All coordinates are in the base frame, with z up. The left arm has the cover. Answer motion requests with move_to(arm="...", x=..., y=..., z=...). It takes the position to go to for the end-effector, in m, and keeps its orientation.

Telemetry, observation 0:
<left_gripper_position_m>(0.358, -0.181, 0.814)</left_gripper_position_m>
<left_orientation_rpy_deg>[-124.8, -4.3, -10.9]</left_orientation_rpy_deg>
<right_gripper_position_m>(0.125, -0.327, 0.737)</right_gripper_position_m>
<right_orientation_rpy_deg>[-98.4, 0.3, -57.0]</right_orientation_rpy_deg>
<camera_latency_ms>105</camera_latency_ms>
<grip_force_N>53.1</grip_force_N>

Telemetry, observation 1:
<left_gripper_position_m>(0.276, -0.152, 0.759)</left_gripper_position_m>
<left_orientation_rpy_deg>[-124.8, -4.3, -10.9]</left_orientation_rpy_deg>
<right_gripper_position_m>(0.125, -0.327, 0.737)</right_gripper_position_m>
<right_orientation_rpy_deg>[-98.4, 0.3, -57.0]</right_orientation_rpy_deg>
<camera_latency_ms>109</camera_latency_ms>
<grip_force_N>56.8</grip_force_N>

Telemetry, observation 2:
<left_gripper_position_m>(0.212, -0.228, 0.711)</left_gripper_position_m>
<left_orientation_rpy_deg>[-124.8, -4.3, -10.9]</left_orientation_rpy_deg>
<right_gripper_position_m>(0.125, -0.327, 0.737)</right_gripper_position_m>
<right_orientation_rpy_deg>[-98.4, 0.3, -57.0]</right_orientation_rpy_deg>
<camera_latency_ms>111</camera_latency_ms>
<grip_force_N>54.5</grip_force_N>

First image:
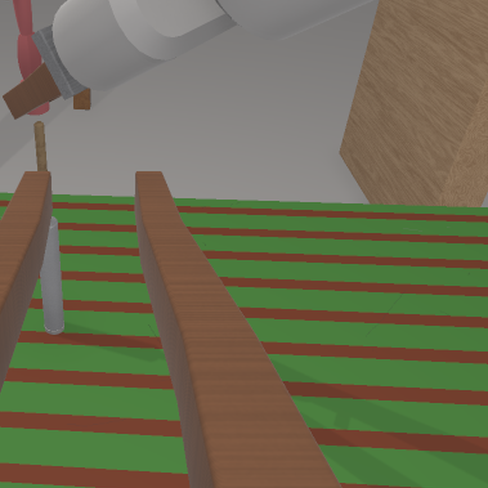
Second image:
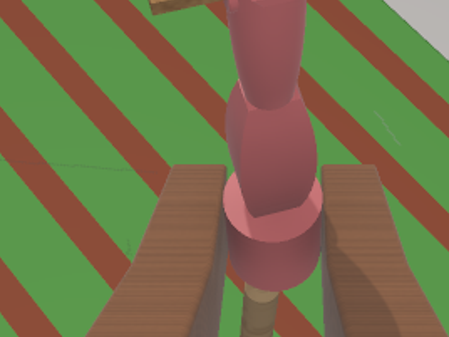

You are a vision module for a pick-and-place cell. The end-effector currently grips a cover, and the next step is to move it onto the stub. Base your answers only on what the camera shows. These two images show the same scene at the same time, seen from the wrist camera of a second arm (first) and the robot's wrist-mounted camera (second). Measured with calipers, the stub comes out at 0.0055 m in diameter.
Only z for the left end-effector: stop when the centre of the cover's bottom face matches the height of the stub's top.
move_to(arm="left", x=0.212, y=-0.228, z=0.705)
